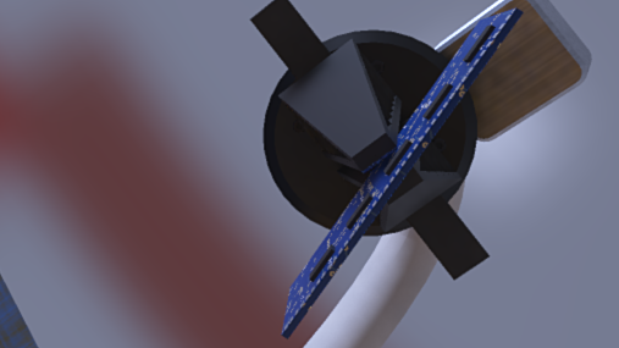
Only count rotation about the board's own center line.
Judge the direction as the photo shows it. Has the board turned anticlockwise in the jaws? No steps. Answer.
yes
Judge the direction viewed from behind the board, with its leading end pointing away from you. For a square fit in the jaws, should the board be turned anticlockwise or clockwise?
anticlockwise
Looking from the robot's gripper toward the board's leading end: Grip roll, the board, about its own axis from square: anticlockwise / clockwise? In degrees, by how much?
19 degrees clockwise
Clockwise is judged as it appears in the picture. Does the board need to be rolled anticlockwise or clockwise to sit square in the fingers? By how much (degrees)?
19 degrees clockwise
